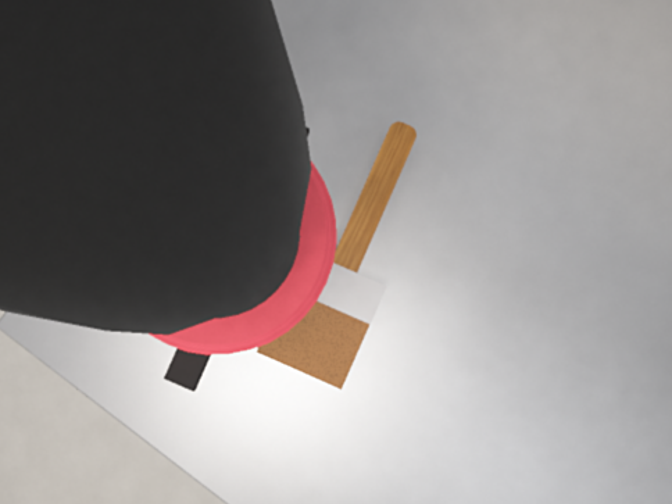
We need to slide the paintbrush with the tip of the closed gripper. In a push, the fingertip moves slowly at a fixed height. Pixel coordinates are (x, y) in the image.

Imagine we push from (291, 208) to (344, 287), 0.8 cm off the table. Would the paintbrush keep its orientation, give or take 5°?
Yes.
